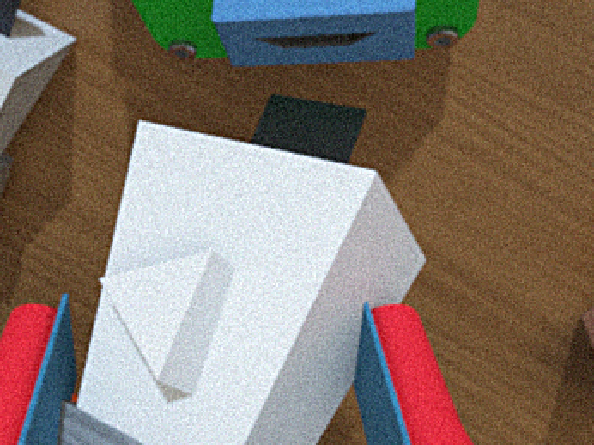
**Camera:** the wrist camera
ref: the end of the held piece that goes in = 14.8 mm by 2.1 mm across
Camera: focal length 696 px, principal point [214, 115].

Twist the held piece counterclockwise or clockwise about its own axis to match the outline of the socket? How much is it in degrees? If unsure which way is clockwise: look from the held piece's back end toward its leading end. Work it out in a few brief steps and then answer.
Across its leading end, its midline runs from [277, 97] to [365, 112]
Matched to the socket, that would run from [274, 92] to [367, 117]
So it's rolled about 12° counterclockwise
=> Clockwise, 12 deg

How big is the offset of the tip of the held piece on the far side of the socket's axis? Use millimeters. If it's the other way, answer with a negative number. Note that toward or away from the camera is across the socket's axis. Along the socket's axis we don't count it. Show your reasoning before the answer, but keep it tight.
Leading end at [319, 104], socket at [315, 41]
Gap along the axis ≈ 11.3 mm
Pushed straight in, it lands at [322, 36]
Its miss has a component of 5.2 px toward the camera
Scale that way ≈ 3.73 px/mm
Offset = 5.2 / 3.73 = 1.4 mm
=> -1.4

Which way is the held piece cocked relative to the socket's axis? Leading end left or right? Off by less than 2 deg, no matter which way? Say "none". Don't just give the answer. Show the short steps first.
Leading end at [319, 104]
30 mm back along its center line: [238, 310]
If it were straight, that would be at [312, 327]
The difference has a component of 76.0 px left
At about 8.24 px/mm, that's 76.0 / 8.24 = 9.2 mm
Its back end leans asin(9.2 / 30) = 18° that way, so its leading end points right
=> Right

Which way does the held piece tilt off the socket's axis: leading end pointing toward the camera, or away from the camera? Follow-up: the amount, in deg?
Toward, 3 deg

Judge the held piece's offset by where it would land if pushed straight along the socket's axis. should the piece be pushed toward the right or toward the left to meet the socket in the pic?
toward the left

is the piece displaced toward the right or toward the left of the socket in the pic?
toward the right
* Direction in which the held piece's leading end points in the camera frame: [0.39, -0.86, 0.34]
